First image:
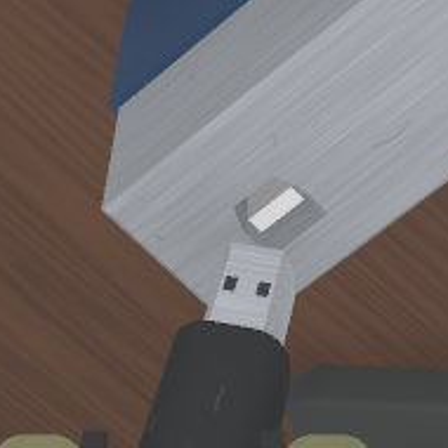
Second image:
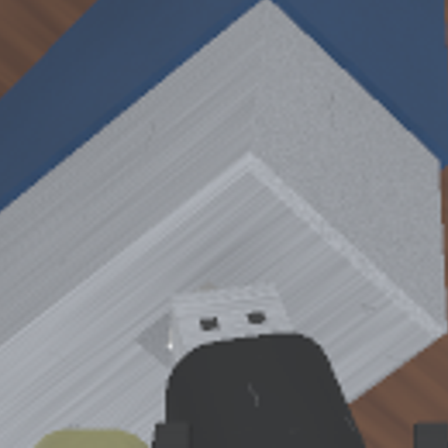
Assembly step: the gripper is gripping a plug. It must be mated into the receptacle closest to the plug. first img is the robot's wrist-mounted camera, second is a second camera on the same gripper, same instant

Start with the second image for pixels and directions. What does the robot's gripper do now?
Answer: Swing the plug's back end 12° to the left and 15° away from the viewer, pivoting on its tip. Roll it 42° anticlockwise, as seen from its back end. Move the plug 1.4 mm to the left and 4.3 mm away from the viewer. Then guide it straight in.
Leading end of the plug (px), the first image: (259, 267)
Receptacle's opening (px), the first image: (276, 213)
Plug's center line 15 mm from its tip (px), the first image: (226, 384)
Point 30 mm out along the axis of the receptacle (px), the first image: (287, 408)
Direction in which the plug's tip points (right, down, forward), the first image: [0.23, -0.53, 0.81]
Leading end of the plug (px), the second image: (223, 332)
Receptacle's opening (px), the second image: (204, 339)
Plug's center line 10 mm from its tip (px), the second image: (244, 397)
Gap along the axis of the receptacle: 4.1 mm
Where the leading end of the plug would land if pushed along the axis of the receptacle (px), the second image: (227, 296)
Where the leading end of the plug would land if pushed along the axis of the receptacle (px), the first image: (258, 245)
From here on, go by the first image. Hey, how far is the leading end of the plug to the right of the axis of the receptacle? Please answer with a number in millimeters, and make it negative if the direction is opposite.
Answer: -2.1
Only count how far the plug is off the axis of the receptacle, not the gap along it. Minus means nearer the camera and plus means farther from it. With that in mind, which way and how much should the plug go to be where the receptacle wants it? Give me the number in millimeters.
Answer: -4.0 mm
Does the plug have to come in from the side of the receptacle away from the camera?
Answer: Yes
